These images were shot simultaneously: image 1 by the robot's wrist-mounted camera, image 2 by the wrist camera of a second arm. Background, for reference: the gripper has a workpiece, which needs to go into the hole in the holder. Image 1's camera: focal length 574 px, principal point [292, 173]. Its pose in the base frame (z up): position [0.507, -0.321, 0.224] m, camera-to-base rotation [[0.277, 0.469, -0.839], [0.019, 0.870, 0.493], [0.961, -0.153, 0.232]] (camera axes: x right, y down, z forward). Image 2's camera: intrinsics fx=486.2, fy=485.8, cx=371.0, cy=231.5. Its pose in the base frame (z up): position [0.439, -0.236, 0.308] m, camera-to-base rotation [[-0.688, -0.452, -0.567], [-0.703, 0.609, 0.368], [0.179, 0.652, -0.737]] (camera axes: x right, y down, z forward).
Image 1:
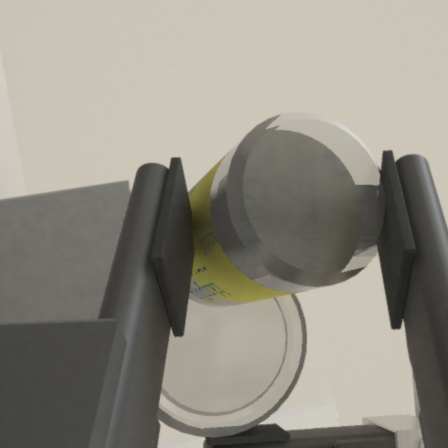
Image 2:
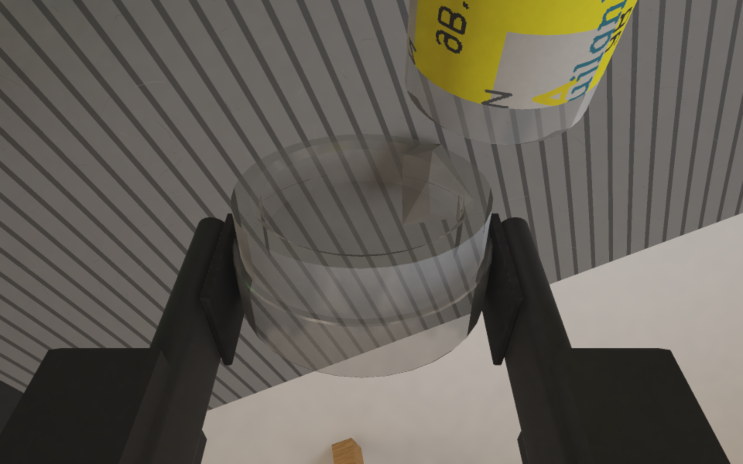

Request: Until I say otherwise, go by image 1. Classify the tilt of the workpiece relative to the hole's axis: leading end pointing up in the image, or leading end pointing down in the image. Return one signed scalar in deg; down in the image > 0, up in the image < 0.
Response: 1
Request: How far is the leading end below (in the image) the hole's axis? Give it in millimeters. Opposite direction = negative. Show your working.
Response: Leading end at [218, 246], hole at [215, 338]
Gap along the axis ≈ 19.4 mm
Pushed straight in, it lands at [221, 257]
Its miss has a component of 81.3 px up in the image
Scale that way ≈ 3.69 px/mm
Offset = 81.3 / 3.69 = 22.0 mm
So: -22.0
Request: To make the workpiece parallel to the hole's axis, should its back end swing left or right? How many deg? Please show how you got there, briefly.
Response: Leading end at [218, 246]
50 mm back along its center line: [300, 202]
If it were straight, that would be at [203, 201]
The difference has a component of 96.8 px right
At about 5.91 px/mm, that's 96.8 / 5.91 = 16.4 mm
Its back end leans asin(16.4 / 50) = 19° that way, so its leading end points left
So: 19 degrees left
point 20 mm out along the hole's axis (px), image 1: [211, 338]
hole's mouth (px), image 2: [362, 186]
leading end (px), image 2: [492, 89]
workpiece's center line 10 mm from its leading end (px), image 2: [506, 35]
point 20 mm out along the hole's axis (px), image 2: [361, 83]
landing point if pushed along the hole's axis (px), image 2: [478, 190]
